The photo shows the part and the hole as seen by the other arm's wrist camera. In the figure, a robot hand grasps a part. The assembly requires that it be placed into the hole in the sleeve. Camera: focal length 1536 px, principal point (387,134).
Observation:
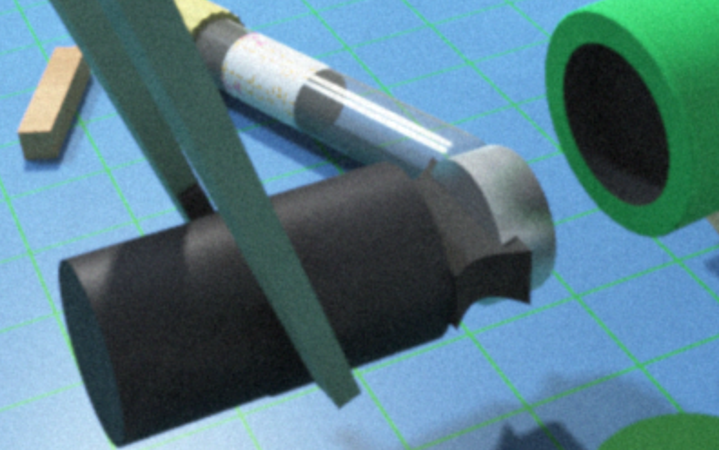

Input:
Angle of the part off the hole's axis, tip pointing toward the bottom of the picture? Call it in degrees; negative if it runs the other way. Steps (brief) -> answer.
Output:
Tip at (517,215)
50 mm back along its center line: (260,298)
If it were straight, that would be at (269,320)
The difference has a component of 23.9 px toward the top of the picture
At about 6.02 px/mm, that's 23.9 / 6.02 = 4.0 mm
Its tail end leans asin(4.0 / 50) = 5° that way, so its tip points toward the bottom of the picture
=> 5

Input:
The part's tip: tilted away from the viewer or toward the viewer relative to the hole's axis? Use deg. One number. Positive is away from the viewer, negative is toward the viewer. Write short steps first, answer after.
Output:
Tip at (517,215)
50 mm back along its center line: (260,298)
If it were straight, that would be at (269,320)
The difference has a component of 0.8 px away from the viewer
At about 1.73 px/mm, that's 0.8 / 1.73 = 0.5 mm
Its tail end leans asin(0.5 / 50) = 1° that way, so its tip points toward the viewer
=> -1

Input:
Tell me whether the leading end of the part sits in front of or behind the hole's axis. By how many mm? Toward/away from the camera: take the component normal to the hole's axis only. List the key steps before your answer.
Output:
Tip at (517,215), hole at (613,124)
Gap along the axis ≈ 12.0 mm
Pushed straight in, it lands at (572,192)
Its miss has a component of 64.8 px away from the viewer
Scale that way ≈ 2.86 px/mm
Offset = 64.8 / 2.86 = 22.7 mm
=> behind, 22.7 mm

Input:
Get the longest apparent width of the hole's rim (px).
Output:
173 px

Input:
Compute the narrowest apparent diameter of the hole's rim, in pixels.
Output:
91 px

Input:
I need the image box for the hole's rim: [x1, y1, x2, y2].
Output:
[562, 42, 669, 205]

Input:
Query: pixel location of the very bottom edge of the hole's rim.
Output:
(648,204)

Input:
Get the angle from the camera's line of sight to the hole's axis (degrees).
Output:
59 degrees

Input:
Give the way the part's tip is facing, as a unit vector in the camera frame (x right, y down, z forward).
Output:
[0.89, -0.26, 0.38]

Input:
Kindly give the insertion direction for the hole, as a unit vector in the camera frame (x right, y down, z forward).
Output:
[0.86, -0.33, 0.39]

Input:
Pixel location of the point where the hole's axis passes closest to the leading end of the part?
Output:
(555,148)
